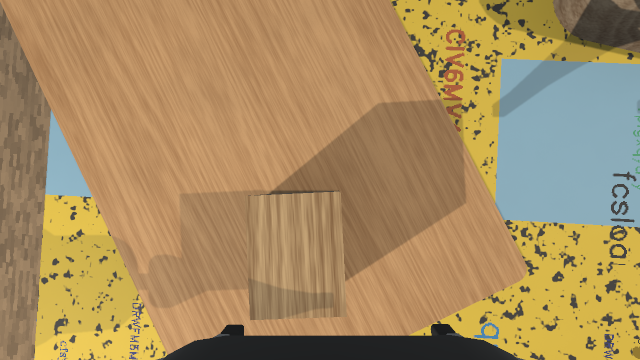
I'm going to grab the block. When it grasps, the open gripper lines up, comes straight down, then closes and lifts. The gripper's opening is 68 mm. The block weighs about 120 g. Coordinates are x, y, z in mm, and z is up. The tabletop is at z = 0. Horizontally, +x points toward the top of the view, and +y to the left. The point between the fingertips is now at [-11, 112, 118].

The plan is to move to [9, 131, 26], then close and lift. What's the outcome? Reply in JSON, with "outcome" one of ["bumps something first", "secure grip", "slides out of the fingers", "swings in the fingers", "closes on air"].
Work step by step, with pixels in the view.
Open fingertips: [248, 243] and [360, 242]
Their height above the table: 26 mm
Way in: clear.
The fingers overlap it by 42 mm from their tips.
Width at the pads: 47 mm
Once gripped, the pads press on it head-on.
Weight: about 120 g
Center of mass: [301, 245], 2 mm horizontally from the middle of where it's gripped
The pads can hold that.
Answer: {"outcome": "secure grip"}
